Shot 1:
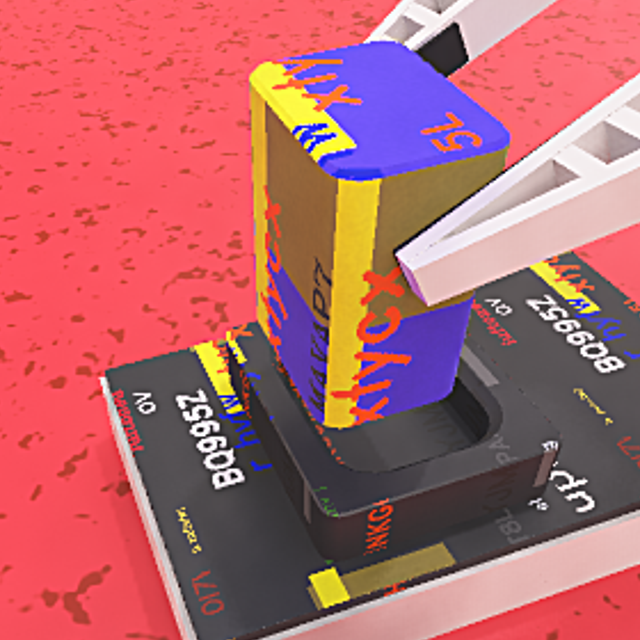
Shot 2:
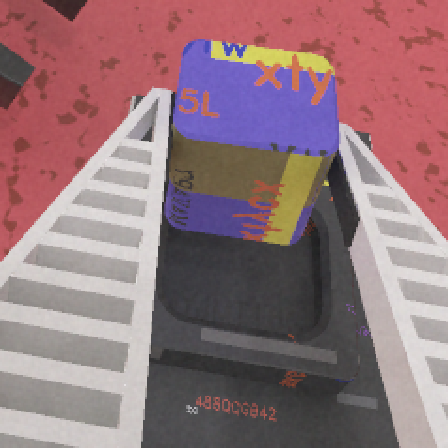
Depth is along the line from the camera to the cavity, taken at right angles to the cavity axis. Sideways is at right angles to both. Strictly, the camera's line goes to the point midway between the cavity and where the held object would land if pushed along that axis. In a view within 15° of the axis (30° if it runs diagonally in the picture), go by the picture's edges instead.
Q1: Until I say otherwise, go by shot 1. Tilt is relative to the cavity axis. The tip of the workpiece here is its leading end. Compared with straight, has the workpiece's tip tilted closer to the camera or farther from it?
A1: Farther from the camera.
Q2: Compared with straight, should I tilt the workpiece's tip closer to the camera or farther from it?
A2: Closer to the camera.
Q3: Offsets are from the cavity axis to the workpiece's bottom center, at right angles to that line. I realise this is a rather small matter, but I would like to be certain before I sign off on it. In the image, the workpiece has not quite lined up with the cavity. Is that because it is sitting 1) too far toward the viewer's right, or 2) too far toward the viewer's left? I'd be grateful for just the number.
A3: 2
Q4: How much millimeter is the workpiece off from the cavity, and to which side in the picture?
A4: 6 mm to the left
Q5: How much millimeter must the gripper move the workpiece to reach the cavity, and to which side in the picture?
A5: 6 mm to the right
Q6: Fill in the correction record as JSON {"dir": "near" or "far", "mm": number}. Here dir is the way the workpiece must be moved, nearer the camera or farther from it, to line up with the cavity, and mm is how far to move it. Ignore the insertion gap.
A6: {"dir": "far", "mm": 9}
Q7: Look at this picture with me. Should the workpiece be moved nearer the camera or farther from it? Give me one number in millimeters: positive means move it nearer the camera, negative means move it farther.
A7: -9 mm
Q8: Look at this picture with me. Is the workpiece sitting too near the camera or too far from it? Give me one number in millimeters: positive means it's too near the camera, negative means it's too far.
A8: +9 mm
